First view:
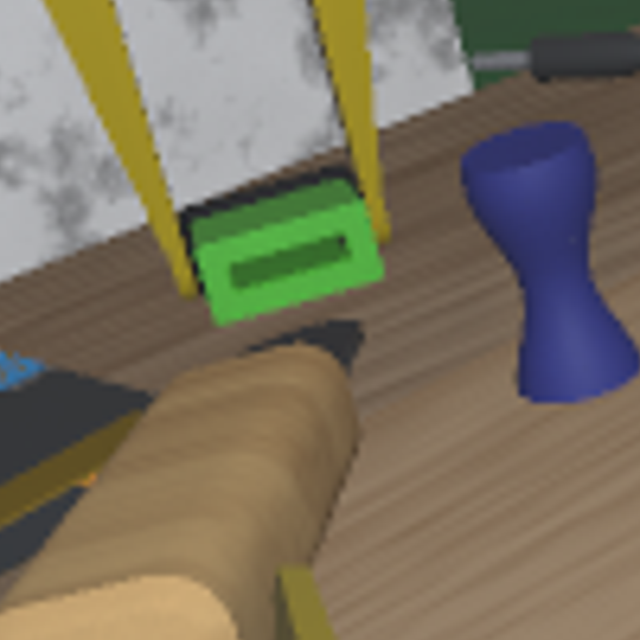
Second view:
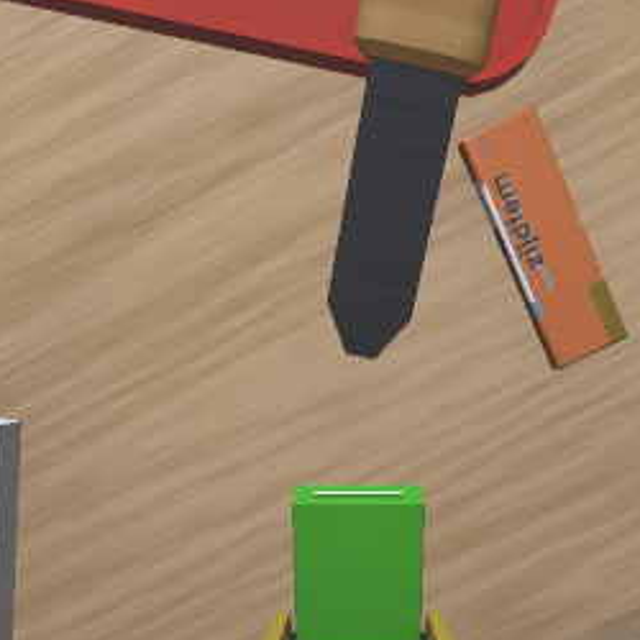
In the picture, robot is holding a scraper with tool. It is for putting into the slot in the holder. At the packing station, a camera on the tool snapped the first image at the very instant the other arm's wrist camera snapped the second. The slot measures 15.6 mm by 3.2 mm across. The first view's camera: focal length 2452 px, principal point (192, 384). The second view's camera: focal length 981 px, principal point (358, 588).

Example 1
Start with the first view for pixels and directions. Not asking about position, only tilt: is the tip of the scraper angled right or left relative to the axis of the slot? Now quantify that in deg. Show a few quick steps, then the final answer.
Tip at (311, 330)
50 mm back along its center line: (253, 431)
If it were straight, that would be at (347, 411)
The difference has a component of 92.5 px left
At about 9.76 px/mm, that's 92.5 / 9.76 = 9.5 mm
Its back end leans asin(9.5 / 50) = 11° that way, so its tip points right
So: right, 11°
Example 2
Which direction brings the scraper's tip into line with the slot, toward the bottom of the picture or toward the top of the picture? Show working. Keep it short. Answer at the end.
Tip at (311, 330), slot at (289, 263)
Gap along the axis ≈ 23.5 mm
Pushed straight in, it lands at (298, 300)
Its miss has a component of 37.8 px toward the bottom of the picture
Scale that way ≈ 7.54 px/mm
Offset = 37.8 / 7.54 = 5.0 mm
So: up
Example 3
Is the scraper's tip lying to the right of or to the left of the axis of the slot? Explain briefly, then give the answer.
Tip at (311, 330), slot at (289, 263)
Gap along the axis ≈ 23.5 mm
Pushed straight in, it lands at (298, 300)
Its miss has a component of 8.7 px right
Scale that way ≈ 7.61 px/mm
Offset = 8.7 / 7.61 = 1.1 mm
So: right
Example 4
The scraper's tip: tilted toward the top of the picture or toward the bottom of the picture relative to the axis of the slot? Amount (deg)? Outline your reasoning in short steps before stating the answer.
Tip at (311, 330)
50 mm back along its center line: (253, 431)
If it were straight, that would be at (347, 411)
The difference has a component of 21.4 px toward the bottom of the picture
At about 9.58 px/mm, that's 21.4 / 9.58 = 2.2 mm
Its back end leans asin(2.2 / 50) = 3° that way, so its tip points toward the top of the picture
So: up, 3°
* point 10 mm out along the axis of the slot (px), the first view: (294, 274)
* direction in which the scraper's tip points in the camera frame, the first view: [0.16, -0.23, 0.96]
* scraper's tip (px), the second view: (360, 356)
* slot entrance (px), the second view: (358, 494)
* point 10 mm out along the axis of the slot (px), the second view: (358, 439)
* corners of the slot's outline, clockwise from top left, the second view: (315, 491), (401, 491), (402, 497), (314, 497)
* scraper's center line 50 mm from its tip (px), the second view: (423, 33)
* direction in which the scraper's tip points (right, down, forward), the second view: [-0.19, 0.90, 0.40]
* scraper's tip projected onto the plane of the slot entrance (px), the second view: (359, 485)
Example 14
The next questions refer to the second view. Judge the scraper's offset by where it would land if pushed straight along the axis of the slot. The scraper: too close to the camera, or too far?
Too far
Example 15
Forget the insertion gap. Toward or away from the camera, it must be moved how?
Toward the camera
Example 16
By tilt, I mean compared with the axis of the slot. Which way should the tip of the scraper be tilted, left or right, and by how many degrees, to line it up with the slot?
Right, 11 degrees
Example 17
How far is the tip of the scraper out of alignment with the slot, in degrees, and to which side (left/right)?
11 degrees, left
